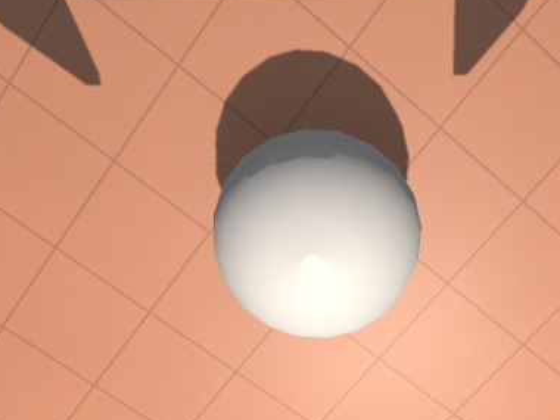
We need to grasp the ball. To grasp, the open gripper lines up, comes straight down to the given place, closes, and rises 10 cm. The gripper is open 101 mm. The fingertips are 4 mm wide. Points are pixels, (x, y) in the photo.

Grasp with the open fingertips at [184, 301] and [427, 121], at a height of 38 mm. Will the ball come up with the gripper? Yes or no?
Yes
